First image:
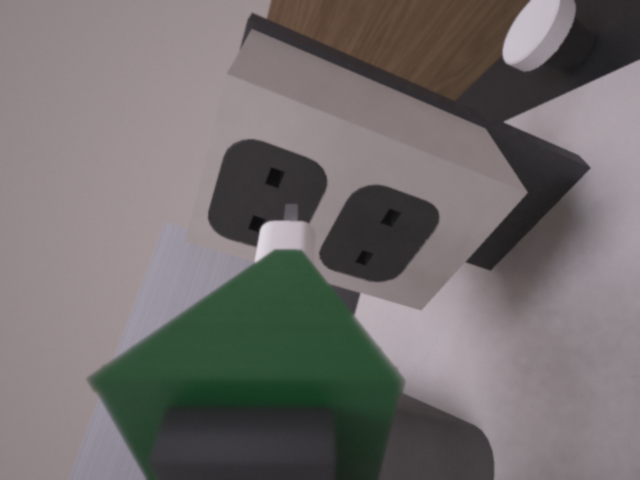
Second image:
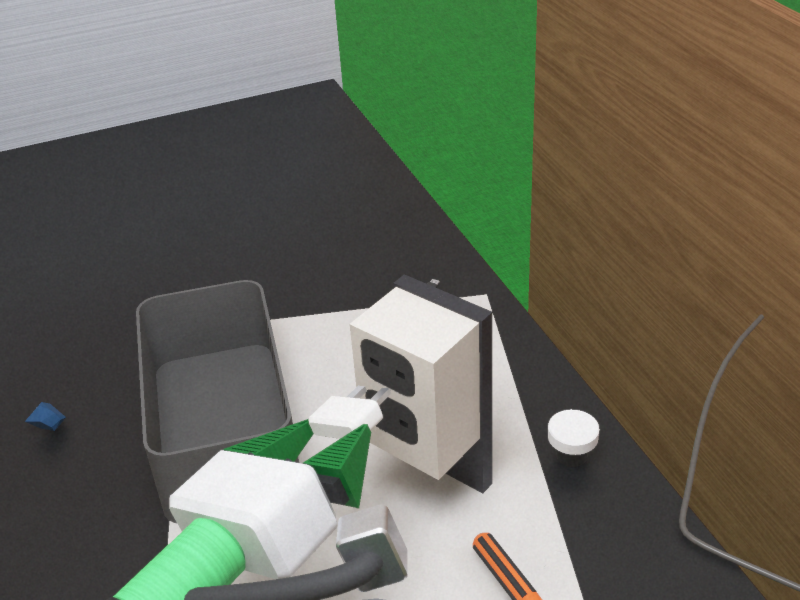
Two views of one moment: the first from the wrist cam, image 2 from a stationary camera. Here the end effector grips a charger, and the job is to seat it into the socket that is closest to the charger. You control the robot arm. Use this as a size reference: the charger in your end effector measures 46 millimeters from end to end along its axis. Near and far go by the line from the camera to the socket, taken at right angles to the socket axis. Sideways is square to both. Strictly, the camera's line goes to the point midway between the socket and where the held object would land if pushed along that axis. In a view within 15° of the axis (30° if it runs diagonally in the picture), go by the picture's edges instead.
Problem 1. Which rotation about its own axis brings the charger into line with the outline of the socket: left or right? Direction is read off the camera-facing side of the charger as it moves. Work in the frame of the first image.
right

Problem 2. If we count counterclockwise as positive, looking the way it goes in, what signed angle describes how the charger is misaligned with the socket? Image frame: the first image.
21°

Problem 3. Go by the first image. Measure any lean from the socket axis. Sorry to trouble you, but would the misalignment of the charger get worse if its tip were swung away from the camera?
Yes

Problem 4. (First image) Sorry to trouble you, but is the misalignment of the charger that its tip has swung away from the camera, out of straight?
Yes

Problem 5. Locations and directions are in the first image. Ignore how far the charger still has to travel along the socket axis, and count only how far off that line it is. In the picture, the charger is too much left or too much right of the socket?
Too much right

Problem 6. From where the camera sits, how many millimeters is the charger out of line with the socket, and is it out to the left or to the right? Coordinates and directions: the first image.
11.4 mm, to the right

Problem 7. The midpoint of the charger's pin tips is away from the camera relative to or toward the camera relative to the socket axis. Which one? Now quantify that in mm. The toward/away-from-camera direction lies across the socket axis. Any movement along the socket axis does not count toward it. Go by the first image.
5.5 mm away

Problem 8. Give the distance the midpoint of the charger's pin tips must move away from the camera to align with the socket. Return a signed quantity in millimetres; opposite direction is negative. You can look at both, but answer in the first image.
-5.5
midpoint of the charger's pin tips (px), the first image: [292, 237]
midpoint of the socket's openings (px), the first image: [265, 202]
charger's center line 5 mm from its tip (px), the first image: [292, 246]
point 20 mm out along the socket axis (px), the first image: [257, 238]
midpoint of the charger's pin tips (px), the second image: [374, 388]
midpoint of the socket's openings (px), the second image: [387, 368]
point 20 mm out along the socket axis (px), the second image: [367, 385]
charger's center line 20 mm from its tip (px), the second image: [356, 406]
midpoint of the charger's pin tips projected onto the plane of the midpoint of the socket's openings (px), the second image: [384, 380]
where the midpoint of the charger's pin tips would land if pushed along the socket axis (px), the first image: [294, 218]

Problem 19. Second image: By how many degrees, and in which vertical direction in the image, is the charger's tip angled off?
3° up

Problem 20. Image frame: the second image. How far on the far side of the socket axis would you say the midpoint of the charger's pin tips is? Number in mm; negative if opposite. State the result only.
11.7

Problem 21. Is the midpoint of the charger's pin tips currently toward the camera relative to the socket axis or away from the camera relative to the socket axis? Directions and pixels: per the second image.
away
